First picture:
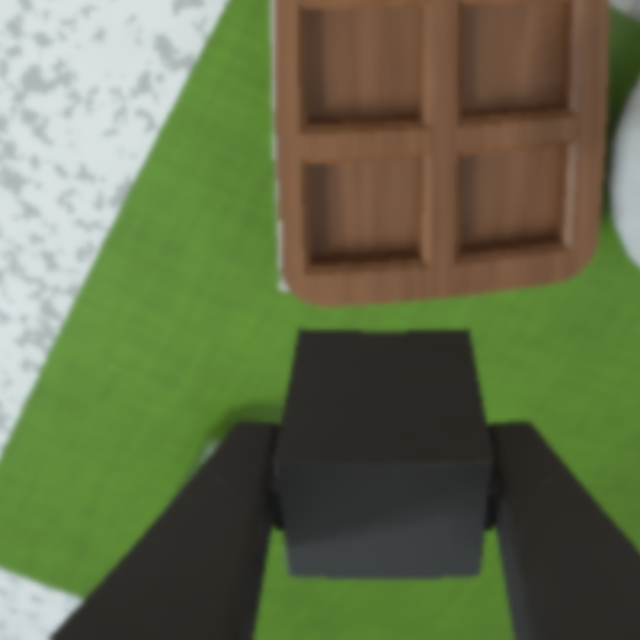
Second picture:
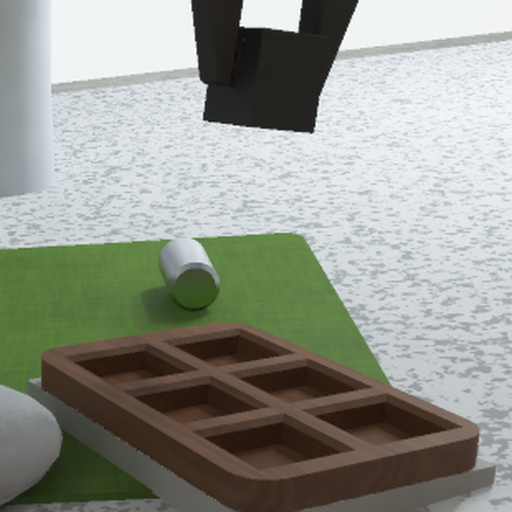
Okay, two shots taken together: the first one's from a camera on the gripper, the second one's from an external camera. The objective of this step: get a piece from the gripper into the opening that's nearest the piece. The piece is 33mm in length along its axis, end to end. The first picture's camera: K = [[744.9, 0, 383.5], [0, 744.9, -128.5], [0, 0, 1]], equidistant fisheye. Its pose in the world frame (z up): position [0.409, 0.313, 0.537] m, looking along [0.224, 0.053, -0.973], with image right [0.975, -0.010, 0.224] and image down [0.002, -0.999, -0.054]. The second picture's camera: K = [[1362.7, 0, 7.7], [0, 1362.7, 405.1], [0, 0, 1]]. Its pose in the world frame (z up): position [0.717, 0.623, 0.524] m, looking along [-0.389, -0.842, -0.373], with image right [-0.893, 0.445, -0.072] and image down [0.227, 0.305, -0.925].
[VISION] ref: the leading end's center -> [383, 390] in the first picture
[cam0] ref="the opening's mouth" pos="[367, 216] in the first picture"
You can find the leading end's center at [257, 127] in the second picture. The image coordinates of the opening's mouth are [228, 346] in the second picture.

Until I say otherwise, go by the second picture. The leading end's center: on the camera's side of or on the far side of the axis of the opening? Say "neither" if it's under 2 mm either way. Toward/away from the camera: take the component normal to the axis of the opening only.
far side

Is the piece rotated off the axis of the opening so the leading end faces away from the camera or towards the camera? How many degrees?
8 degrees towards

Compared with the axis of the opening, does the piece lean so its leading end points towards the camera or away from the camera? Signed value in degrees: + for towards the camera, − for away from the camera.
8

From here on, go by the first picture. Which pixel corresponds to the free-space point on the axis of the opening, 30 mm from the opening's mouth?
[384, 265]

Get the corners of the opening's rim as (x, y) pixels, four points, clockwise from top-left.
[308, 165], [425, 160], [424, 262], [311, 269]

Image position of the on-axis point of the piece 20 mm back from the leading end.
[383, 469]

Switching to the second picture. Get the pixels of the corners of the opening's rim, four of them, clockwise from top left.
[169, 341], [238, 330], [288, 352], [217, 364]

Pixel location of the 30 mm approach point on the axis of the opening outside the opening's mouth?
[232, 267]

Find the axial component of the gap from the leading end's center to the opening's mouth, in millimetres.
79.1

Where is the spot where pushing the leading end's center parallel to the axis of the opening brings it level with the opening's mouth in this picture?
[245, 343]

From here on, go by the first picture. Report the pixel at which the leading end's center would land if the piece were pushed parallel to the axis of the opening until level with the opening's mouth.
[339, 218]

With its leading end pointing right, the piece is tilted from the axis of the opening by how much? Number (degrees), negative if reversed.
9
